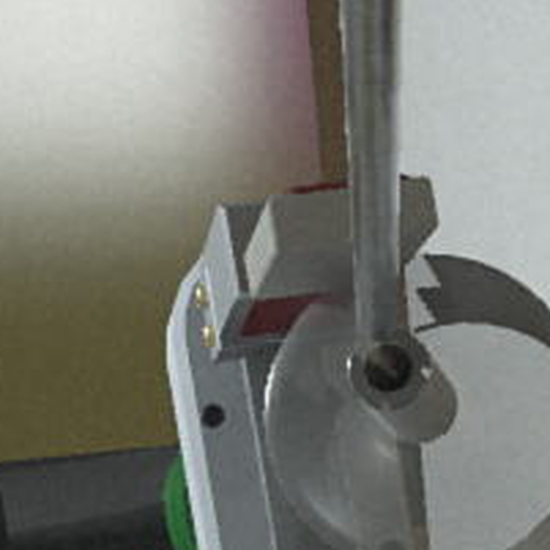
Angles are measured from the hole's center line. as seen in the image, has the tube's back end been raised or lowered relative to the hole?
it's been raised.
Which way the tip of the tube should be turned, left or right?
It should be turned to the right.
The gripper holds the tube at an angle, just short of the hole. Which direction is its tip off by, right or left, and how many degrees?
Left, 9 degrees
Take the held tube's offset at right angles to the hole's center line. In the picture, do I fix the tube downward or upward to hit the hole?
Fix it downward in the picture.
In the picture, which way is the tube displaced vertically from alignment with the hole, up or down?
Up
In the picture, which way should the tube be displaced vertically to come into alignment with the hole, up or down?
Down
